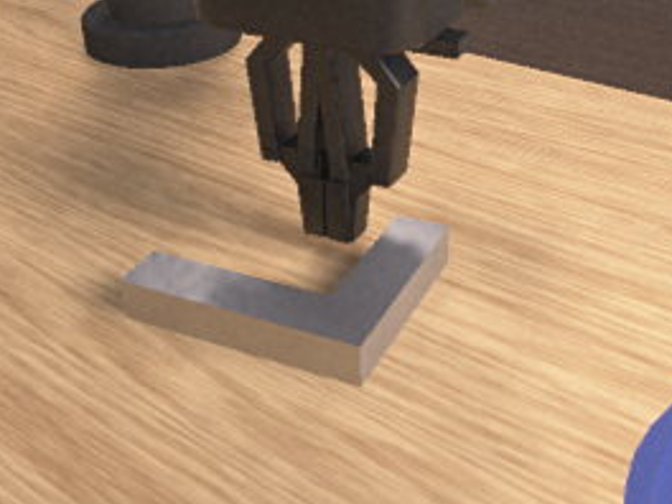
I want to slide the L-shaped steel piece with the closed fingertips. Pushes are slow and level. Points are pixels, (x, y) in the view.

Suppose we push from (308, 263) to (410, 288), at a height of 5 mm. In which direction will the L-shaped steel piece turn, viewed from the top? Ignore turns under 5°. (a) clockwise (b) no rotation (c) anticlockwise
a
